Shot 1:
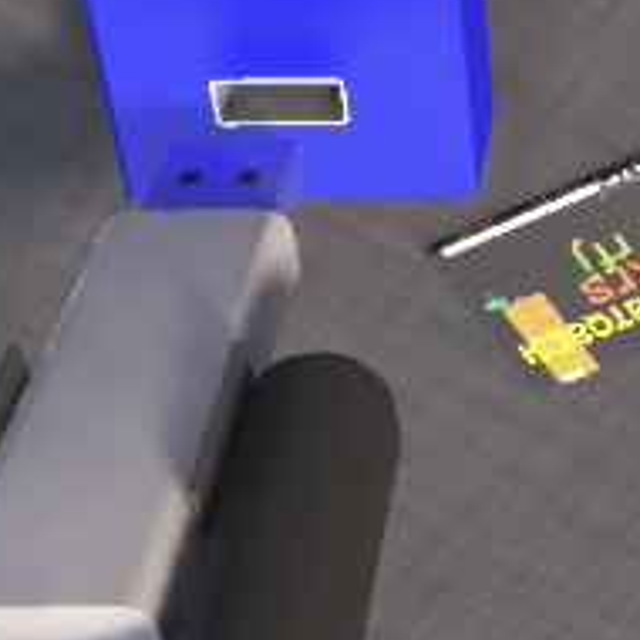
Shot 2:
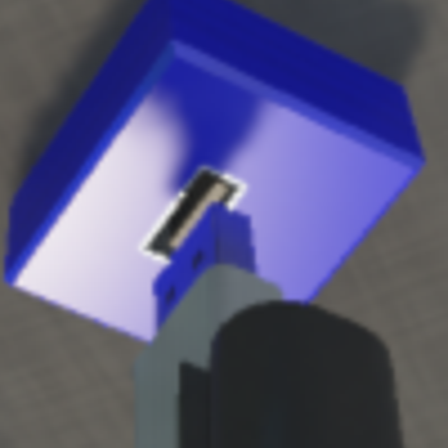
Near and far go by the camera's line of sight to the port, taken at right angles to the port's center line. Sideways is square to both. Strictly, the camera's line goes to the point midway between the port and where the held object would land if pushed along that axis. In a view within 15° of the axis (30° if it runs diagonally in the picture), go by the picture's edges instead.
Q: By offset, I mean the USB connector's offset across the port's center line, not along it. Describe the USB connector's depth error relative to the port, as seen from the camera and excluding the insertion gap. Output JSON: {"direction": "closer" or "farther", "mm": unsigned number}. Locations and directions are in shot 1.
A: {"direction": "farther", "mm": 1.3}
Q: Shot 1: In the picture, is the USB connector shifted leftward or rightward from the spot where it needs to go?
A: It's shifted leftward.
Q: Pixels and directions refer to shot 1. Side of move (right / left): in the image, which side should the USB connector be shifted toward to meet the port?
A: Right
